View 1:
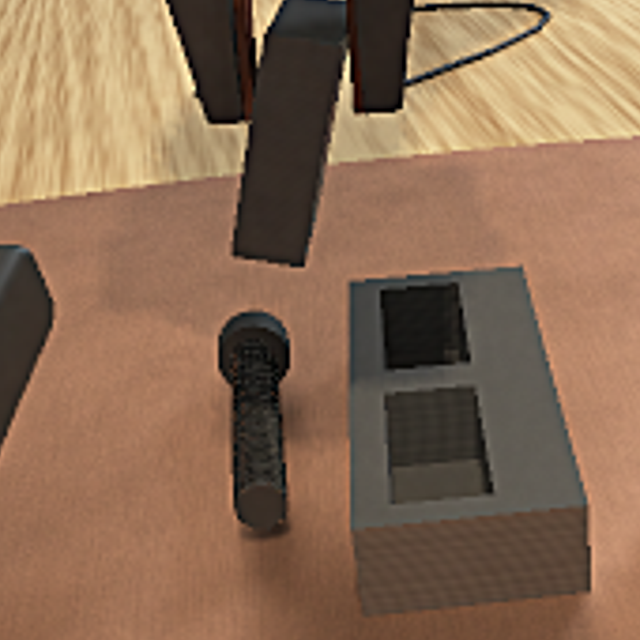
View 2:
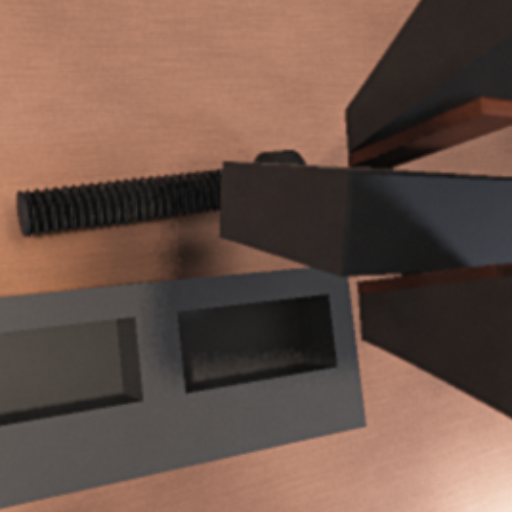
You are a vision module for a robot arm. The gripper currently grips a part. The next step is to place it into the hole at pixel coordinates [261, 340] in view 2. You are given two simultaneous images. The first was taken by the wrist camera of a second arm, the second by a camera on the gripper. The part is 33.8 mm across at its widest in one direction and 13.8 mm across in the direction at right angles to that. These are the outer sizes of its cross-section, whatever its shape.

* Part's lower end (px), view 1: (277, 228)
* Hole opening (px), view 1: (422, 324)
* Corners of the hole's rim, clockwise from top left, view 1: (379, 289), (458, 282), (471, 362), (382, 371)
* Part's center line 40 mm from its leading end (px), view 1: (311, 28)
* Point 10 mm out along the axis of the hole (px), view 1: (419, 278)
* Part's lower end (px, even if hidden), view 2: (301, 200)
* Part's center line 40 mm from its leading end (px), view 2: (438, 222)
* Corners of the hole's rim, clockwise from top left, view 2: (176, 311), (328, 293), (337, 367), (185, 394)
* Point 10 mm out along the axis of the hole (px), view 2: (282, 341)
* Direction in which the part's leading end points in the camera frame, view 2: [-0.44, -0.13, 0.89]
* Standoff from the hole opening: 22.7 mm
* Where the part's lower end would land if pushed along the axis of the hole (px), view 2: (252, 218)
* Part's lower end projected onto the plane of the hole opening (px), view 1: (290, 334)
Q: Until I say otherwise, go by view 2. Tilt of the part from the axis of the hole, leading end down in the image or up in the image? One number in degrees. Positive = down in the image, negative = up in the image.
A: -14
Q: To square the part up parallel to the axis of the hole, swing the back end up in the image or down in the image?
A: Up
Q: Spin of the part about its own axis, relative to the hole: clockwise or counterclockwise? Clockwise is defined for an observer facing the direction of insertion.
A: Clockwise
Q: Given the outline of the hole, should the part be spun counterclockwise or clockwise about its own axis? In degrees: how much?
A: Counterclockwise, 3°
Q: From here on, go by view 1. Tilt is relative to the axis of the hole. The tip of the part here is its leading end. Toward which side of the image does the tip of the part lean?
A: Left
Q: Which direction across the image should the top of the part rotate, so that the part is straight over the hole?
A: Left
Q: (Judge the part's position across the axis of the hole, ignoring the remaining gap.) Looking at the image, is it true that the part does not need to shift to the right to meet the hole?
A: No
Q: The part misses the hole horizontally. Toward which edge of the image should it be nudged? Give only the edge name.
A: right
